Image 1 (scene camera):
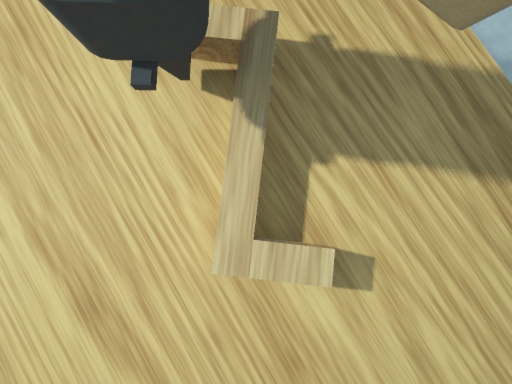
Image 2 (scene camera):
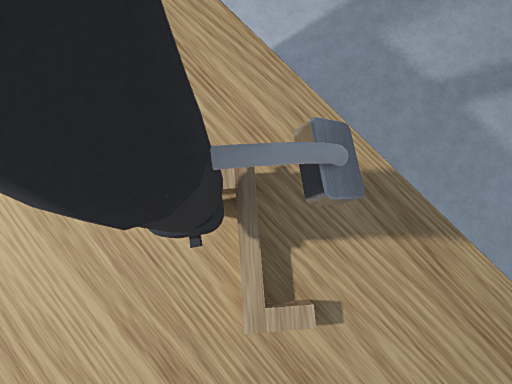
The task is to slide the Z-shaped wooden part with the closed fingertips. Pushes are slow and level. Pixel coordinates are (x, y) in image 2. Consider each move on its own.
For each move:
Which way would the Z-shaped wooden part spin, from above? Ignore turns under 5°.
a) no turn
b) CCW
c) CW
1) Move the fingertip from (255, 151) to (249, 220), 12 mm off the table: a
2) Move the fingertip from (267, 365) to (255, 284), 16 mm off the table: a
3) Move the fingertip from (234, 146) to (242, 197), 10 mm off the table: a
